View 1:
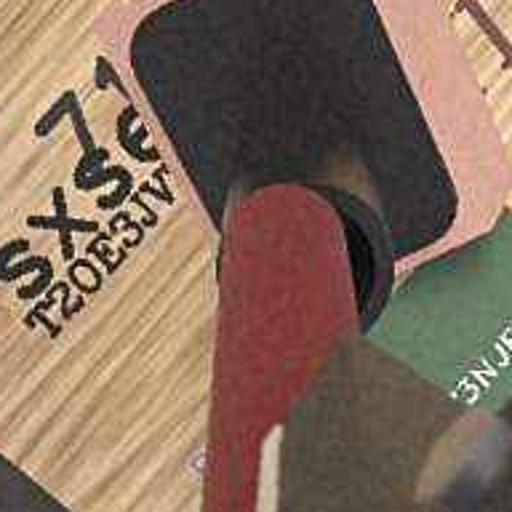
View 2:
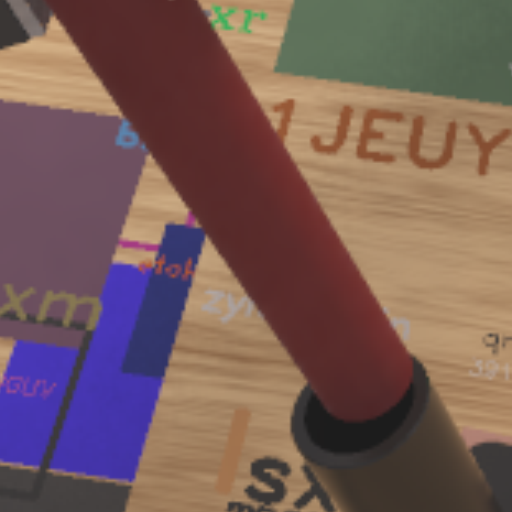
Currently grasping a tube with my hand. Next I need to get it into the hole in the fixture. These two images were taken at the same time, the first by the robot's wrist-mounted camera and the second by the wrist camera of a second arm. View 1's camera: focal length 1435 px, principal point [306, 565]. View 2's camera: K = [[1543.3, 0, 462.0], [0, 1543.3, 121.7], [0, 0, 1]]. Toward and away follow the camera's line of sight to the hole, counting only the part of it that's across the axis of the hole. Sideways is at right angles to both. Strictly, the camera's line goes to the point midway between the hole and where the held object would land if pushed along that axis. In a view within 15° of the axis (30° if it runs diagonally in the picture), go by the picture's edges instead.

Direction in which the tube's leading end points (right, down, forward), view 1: [-0.02, -0.50, 0.87]
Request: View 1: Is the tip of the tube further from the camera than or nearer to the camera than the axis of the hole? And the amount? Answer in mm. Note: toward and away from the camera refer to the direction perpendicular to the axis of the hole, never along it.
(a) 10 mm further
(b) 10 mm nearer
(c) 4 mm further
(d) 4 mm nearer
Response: d
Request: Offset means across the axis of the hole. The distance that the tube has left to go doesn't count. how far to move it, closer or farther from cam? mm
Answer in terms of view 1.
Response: farther, 4 mm
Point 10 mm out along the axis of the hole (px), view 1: [305, 293]
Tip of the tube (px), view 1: [284, 245]
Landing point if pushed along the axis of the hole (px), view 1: [284, 244]
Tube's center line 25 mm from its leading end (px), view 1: [286, 308]
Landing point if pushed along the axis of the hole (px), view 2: [367, 380]
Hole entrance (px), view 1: [305, 271]
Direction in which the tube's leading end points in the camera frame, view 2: [0.32, 0.68, 0.66]
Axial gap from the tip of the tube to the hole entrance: 0 mm
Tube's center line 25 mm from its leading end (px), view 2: [308, 289]
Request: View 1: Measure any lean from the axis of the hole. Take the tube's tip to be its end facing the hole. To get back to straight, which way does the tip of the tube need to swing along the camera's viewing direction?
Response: Away from the camera
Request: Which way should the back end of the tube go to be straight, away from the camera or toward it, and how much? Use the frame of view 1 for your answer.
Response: Toward the camera, 2 degrees.
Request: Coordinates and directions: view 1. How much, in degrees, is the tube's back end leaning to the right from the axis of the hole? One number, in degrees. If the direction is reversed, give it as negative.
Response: 1
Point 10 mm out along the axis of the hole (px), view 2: [337, 368]
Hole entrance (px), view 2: [359, 404]
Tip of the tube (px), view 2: [366, 379]
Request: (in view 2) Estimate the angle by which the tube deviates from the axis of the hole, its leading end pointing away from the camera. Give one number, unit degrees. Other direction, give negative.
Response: 1
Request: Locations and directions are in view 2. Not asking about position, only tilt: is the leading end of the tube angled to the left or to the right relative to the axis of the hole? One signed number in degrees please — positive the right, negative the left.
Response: 1
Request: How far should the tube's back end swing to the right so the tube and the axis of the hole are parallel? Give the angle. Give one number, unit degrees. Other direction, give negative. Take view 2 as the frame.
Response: 1
